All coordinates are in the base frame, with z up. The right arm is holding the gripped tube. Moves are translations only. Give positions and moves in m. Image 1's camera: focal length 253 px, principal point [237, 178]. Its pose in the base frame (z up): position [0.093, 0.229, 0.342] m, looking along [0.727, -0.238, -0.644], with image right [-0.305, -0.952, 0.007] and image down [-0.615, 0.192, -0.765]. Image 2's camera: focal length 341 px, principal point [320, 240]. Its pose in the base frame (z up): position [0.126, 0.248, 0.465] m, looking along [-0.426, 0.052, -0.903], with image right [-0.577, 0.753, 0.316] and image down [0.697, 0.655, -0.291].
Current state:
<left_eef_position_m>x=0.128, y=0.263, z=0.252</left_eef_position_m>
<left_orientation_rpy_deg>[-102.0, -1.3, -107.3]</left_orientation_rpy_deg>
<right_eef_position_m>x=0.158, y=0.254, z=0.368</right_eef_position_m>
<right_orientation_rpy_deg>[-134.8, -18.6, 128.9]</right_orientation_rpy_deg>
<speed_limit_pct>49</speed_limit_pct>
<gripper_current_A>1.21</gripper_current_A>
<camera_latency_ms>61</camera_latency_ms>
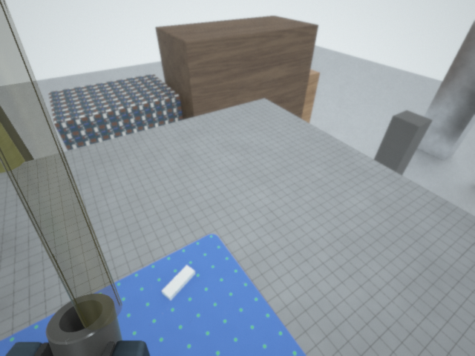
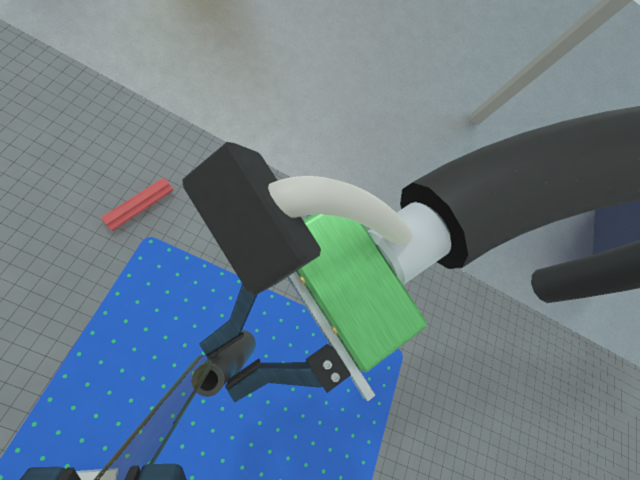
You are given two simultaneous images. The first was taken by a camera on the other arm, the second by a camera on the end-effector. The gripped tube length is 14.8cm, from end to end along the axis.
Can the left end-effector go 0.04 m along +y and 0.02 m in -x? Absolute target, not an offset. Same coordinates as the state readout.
x=0.108, y=0.303, z=0.252
